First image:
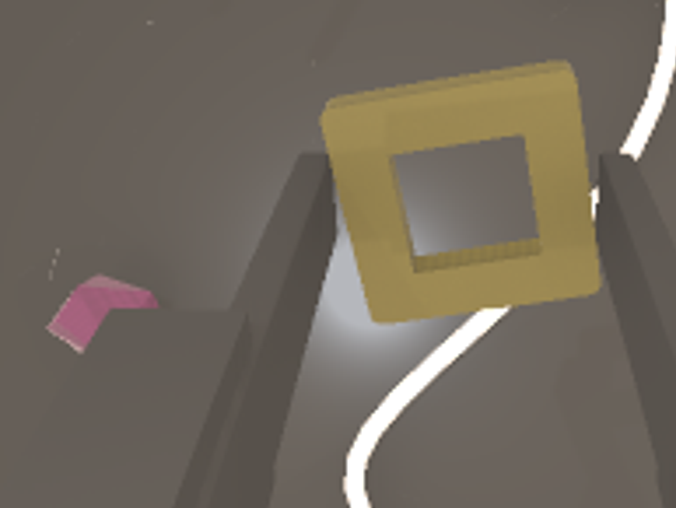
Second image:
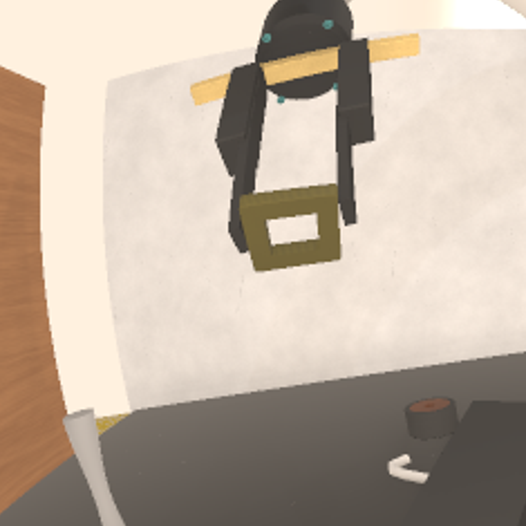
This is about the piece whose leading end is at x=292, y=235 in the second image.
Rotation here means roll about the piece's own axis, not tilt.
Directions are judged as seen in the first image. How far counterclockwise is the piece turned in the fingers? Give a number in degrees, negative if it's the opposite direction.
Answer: 10

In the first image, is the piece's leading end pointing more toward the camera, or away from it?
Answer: Away

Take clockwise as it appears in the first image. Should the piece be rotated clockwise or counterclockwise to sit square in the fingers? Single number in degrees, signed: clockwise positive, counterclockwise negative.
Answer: 10

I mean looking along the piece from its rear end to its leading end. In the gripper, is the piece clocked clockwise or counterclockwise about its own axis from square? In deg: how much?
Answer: 10° counterclockwise
